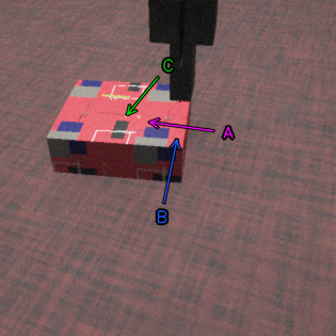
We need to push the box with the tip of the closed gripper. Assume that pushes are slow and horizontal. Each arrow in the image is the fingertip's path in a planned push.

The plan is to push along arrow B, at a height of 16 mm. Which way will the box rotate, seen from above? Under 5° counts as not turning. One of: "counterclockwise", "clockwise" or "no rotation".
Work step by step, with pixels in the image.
The push goes from (164, 202) to (176, 139).
In the image, it goes mostly up.
The center of mass is at (125, 127).
The push's line passes right of the center of mass.
Pushing up, right of the center of mass, turns it counterclockwise.
Answer: counterclockwise
